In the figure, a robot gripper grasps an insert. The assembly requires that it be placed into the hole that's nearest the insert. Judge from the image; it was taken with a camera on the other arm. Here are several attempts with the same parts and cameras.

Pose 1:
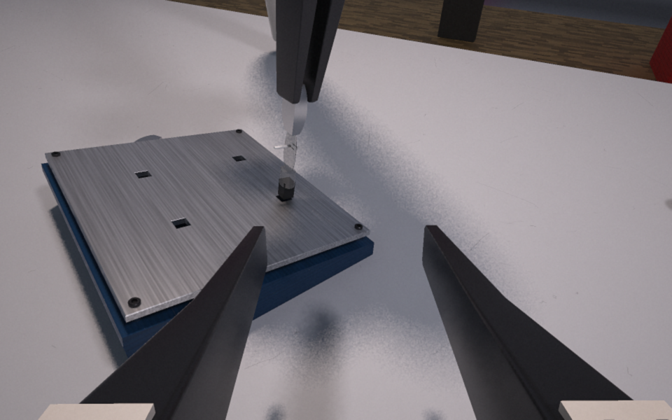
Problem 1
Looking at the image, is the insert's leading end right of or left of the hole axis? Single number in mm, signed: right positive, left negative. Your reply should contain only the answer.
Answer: +0.9
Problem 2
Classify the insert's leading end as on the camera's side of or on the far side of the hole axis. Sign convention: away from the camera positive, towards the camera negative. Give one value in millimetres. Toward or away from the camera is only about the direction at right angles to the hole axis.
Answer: +1.3
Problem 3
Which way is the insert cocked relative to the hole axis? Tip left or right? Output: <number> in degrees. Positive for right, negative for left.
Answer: +1
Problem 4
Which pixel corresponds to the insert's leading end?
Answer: [285, 195]

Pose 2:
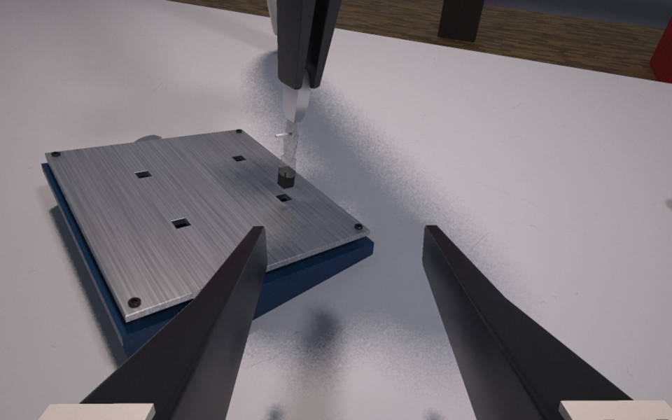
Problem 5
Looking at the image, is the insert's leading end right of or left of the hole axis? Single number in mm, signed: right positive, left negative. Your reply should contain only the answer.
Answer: 0.0
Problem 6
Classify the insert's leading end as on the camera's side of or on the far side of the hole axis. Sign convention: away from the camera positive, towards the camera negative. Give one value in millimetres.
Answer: 0.0
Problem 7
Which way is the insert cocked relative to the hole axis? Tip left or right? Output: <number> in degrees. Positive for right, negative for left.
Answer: 0
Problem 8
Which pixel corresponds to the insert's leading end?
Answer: [285, 185]

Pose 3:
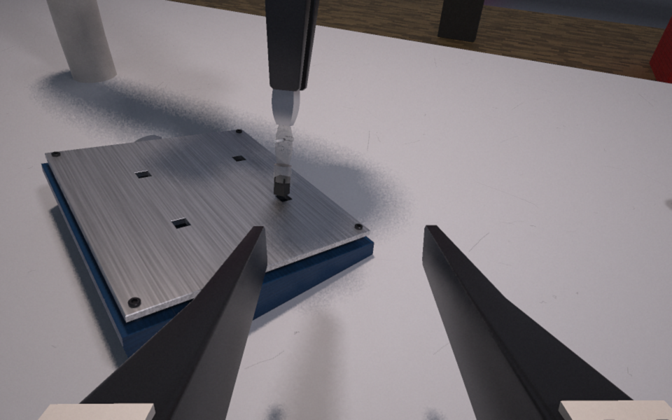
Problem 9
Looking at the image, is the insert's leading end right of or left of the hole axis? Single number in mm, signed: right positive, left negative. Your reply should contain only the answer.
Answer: -1.8
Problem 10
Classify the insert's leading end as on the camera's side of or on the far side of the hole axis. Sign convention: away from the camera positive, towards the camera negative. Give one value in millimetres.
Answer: -0.5
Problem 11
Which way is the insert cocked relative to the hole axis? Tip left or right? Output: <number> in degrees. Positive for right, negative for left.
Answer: +4
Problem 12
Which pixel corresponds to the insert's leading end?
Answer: [281, 194]

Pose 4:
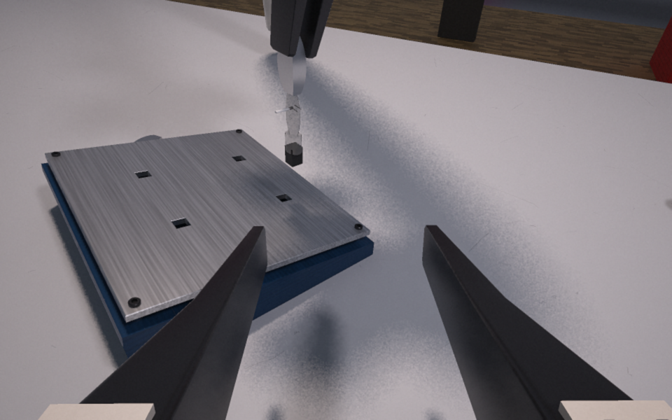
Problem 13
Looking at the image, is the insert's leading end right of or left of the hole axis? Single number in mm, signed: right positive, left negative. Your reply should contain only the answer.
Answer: +3.7
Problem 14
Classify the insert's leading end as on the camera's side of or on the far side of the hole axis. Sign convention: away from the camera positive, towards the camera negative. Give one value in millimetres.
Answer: -5.6
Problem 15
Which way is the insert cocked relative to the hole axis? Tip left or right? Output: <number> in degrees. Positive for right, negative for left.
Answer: +7
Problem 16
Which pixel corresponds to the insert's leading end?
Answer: [294, 163]

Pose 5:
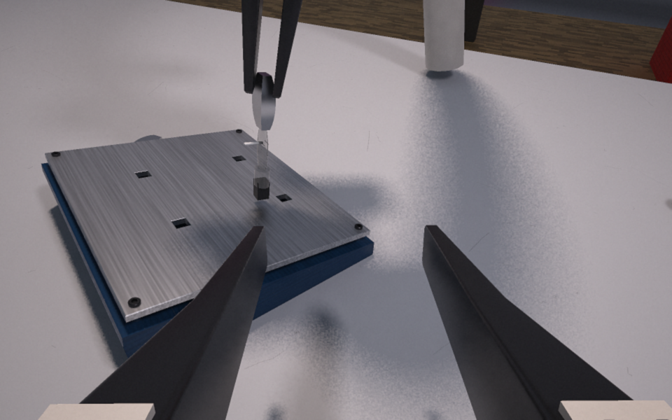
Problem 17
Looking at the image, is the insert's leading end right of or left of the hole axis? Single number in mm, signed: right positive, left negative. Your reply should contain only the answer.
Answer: -14.5
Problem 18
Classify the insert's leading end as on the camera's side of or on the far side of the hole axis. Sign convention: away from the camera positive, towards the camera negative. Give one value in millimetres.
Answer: -10.5
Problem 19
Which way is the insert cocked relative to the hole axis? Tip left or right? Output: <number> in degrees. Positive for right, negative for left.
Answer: +3
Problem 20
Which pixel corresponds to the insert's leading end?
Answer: [261, 197]

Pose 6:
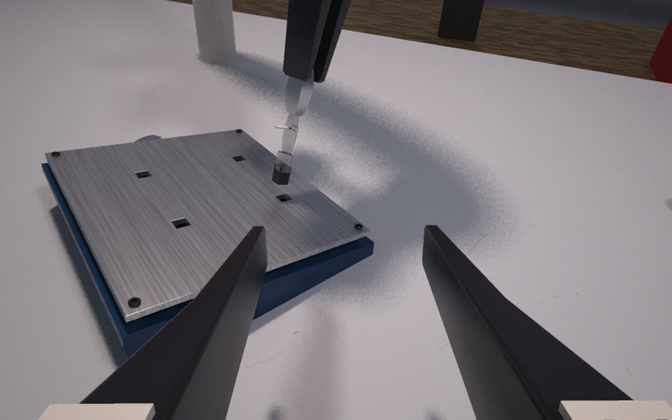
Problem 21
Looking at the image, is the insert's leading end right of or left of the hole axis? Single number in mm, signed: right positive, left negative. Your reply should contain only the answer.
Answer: -3.8
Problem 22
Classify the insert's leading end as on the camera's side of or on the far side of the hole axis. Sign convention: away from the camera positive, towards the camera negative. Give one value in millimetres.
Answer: -0.1
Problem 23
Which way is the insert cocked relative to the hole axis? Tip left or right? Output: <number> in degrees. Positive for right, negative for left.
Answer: -5
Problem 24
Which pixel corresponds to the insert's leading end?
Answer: [279, 182]

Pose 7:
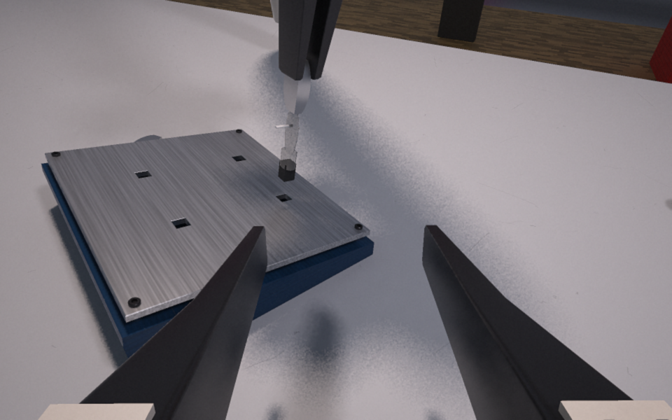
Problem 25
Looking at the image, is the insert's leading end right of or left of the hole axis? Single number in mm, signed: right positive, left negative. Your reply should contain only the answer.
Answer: 0.0
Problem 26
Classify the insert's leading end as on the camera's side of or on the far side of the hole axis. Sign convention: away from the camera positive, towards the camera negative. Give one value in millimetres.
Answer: +0.1
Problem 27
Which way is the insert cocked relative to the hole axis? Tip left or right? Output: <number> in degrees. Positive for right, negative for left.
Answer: 0
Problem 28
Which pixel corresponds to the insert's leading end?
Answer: [286, 178]
